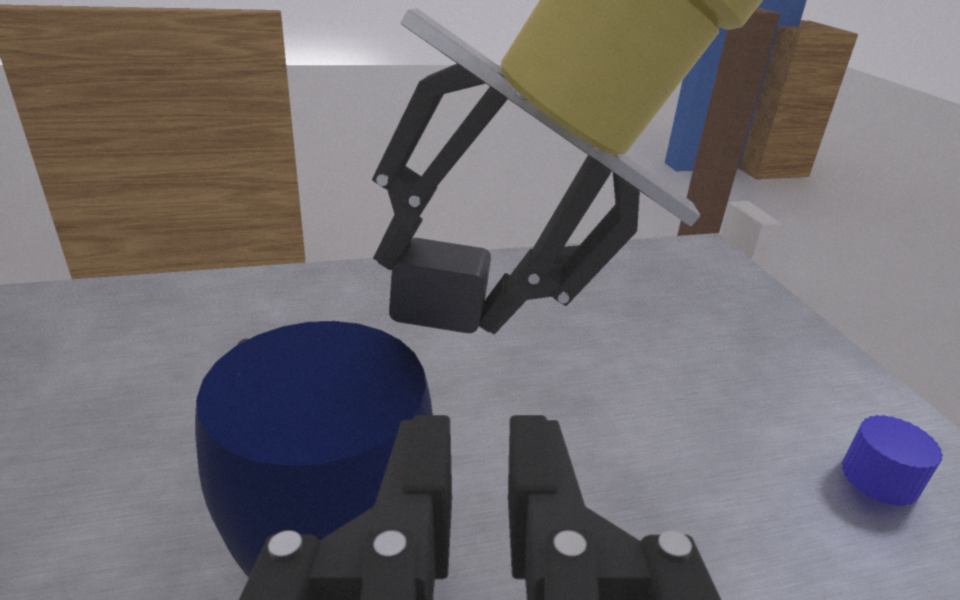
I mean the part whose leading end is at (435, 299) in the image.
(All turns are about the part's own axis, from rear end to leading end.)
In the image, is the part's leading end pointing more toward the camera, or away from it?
Toward

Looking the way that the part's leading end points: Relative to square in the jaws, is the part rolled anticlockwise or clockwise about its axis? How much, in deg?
Clockwise, 26°

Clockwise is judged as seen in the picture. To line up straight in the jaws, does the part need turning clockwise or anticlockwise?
Clockwise
